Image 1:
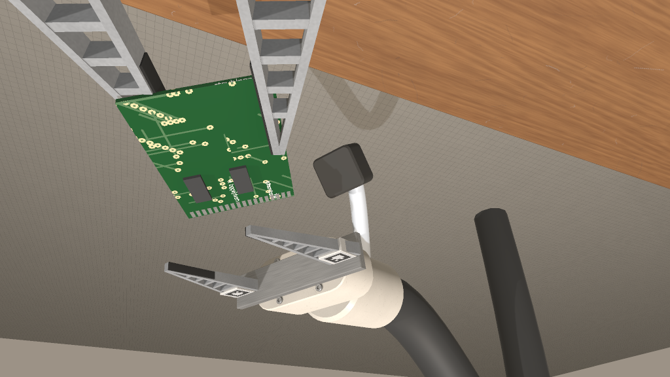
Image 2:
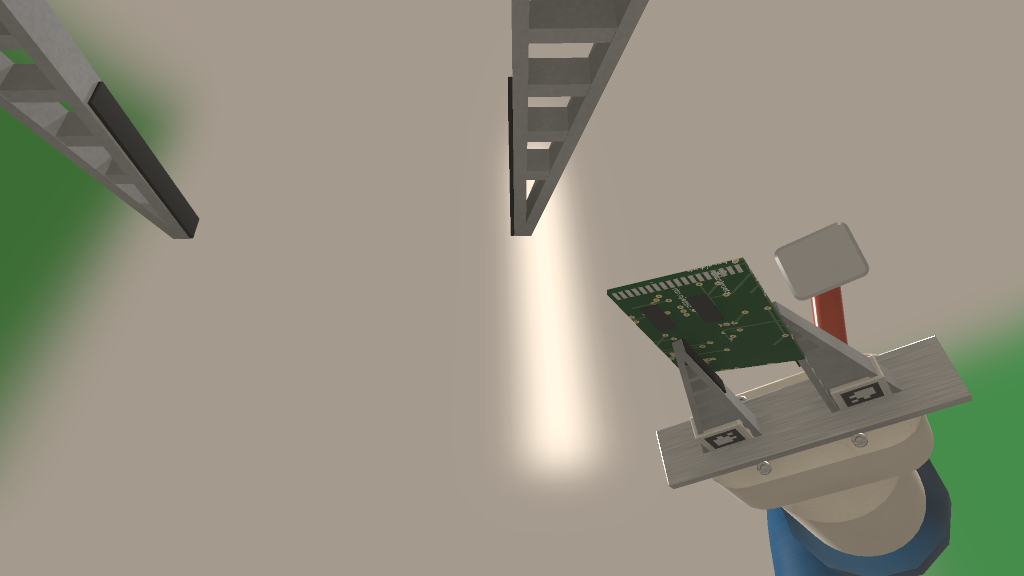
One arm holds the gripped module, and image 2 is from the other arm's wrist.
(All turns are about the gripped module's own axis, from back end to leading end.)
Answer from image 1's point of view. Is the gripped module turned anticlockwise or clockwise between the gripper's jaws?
Anticlockwise
